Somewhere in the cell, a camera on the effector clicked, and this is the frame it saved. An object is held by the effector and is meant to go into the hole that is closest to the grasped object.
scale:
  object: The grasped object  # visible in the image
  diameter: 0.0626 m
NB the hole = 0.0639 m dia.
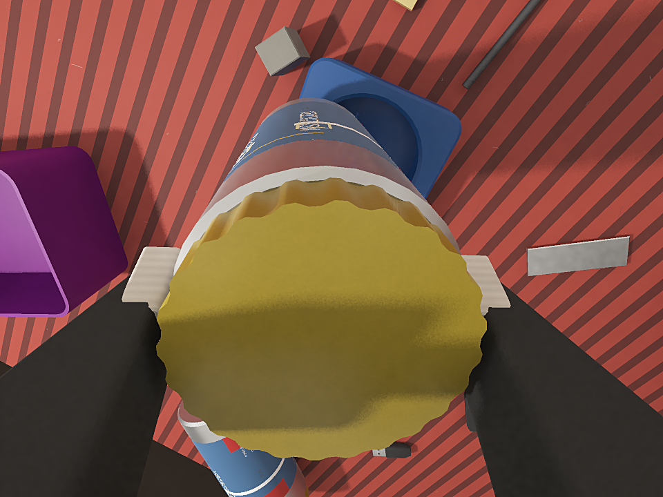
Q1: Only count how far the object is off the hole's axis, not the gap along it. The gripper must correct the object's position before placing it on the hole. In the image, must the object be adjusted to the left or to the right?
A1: To the right
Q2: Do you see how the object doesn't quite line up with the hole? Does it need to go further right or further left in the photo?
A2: It needs to go further right.
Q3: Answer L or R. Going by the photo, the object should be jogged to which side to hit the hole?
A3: R
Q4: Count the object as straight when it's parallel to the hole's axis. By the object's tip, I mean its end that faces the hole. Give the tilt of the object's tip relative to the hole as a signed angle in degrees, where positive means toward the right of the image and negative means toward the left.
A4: -12°
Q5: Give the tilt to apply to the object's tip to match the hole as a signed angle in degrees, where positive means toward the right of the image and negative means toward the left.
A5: +12°
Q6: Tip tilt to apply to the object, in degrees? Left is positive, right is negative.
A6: -12°
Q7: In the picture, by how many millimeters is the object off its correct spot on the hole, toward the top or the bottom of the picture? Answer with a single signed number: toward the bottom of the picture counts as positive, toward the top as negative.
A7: -1.7 mm
